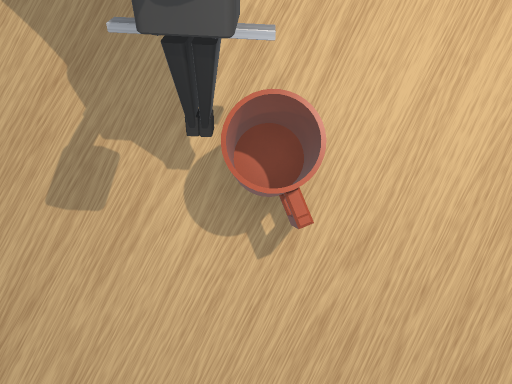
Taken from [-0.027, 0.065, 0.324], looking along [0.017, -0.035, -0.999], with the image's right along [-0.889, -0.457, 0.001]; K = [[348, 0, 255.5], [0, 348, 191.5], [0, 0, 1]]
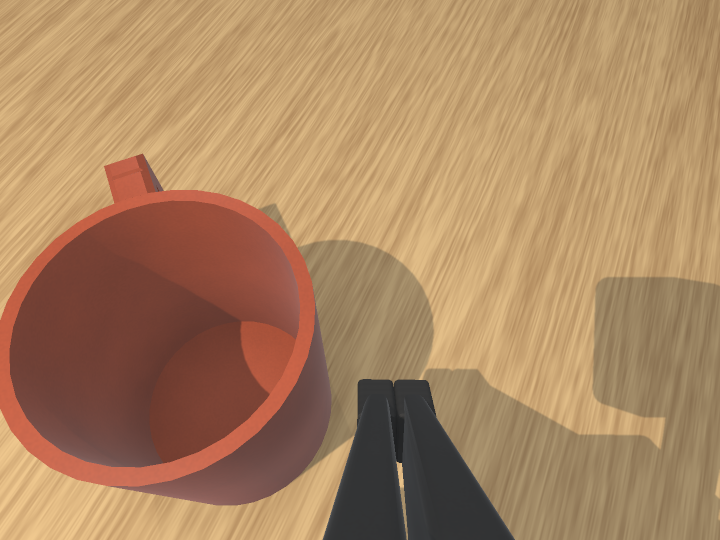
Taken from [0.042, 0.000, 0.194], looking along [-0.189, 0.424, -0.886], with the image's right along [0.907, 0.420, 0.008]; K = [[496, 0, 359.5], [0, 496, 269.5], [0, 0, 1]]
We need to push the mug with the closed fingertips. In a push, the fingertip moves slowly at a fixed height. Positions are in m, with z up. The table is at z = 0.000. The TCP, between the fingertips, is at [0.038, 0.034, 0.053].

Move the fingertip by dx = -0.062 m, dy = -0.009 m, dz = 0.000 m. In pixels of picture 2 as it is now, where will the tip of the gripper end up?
[191, 341]

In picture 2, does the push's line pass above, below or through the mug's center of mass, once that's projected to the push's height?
Through it

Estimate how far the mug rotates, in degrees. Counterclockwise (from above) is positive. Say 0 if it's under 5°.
0

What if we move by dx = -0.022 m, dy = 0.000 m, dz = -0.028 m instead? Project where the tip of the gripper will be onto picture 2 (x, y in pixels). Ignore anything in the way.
[328, 393]

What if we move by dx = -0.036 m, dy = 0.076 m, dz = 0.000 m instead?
[383, 167]

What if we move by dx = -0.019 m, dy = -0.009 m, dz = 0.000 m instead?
[319, 403]

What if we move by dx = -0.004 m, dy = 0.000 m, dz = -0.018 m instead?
[376, 408]

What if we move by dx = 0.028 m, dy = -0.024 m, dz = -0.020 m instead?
[445, 536]

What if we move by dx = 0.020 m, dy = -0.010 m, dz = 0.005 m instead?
[448, 466]

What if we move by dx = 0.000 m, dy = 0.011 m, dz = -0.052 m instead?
[395, 405]

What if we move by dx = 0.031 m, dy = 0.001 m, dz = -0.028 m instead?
[475, 458]
